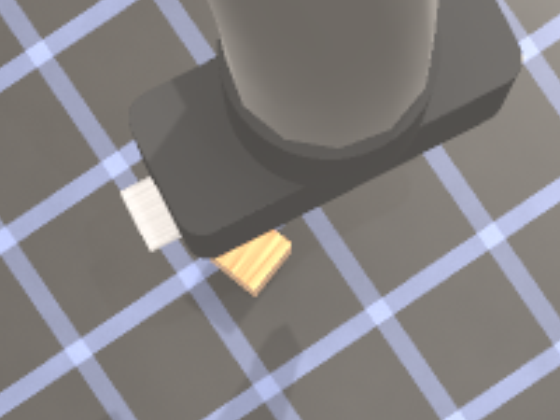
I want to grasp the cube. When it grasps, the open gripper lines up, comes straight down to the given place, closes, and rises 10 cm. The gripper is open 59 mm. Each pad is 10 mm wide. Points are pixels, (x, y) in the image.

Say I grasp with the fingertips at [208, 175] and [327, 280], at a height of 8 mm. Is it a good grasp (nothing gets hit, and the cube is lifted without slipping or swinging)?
Yes.
